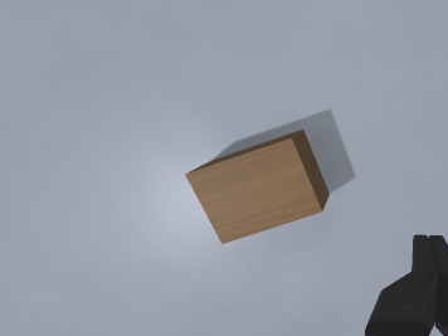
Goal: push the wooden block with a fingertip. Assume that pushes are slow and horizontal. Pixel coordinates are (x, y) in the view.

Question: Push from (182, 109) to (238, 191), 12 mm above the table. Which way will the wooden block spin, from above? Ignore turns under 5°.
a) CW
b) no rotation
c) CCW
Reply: c
